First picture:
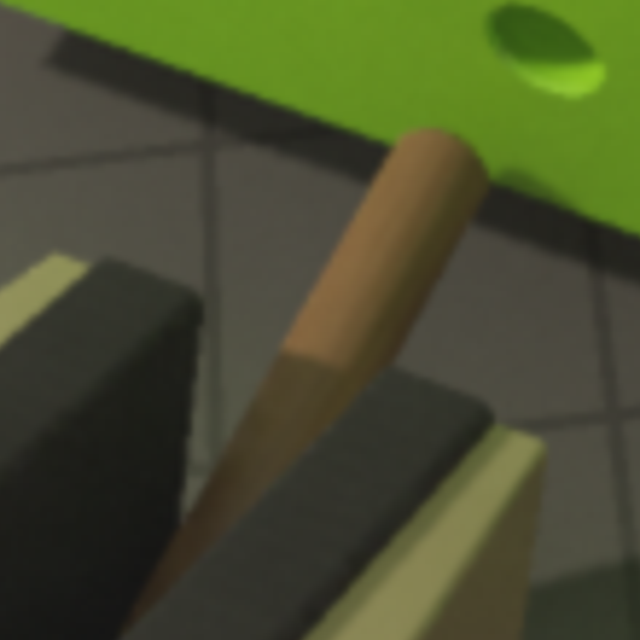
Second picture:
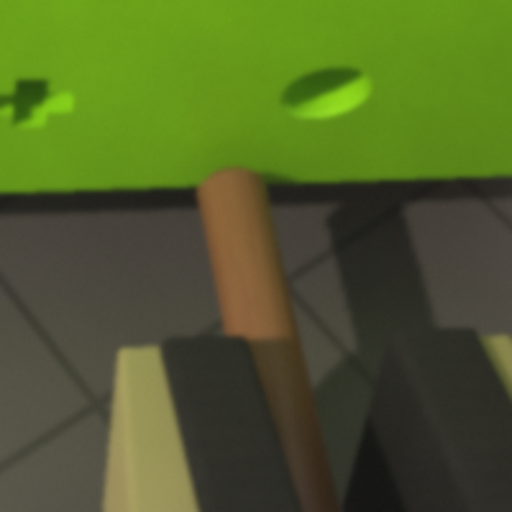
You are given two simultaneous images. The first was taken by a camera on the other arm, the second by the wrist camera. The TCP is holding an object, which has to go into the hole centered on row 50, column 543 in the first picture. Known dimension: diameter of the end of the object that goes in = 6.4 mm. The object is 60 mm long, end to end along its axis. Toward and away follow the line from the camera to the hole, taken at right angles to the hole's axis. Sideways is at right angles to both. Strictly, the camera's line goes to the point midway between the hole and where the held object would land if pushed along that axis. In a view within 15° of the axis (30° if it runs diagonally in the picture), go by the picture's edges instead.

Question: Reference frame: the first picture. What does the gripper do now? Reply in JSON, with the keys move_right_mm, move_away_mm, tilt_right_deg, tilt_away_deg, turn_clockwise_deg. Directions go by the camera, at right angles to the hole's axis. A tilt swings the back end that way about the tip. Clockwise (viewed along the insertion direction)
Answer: {"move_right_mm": 1.6, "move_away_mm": -13.3, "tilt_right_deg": -3, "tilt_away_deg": 1, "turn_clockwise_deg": 0}
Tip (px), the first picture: [450, 152]
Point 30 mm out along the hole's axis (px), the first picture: [296, 453]
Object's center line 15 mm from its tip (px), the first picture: [344, 344]
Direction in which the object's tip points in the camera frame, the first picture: [0.36, -0.65, 0.67]
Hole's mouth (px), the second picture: [325, 93]
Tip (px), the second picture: [228, 178]
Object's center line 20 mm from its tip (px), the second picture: [270, 370]
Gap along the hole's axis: 2 mm
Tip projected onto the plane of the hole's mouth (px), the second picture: [226, 163]
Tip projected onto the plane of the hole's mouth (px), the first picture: [462, 132]

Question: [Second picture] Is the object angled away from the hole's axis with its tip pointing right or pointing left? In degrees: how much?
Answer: 3° left

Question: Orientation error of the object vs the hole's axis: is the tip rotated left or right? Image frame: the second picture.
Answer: Left

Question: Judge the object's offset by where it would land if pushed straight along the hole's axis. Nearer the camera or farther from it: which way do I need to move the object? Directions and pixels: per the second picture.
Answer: Nearer the camera.

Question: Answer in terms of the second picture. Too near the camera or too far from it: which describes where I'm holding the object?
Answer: Too far from it.
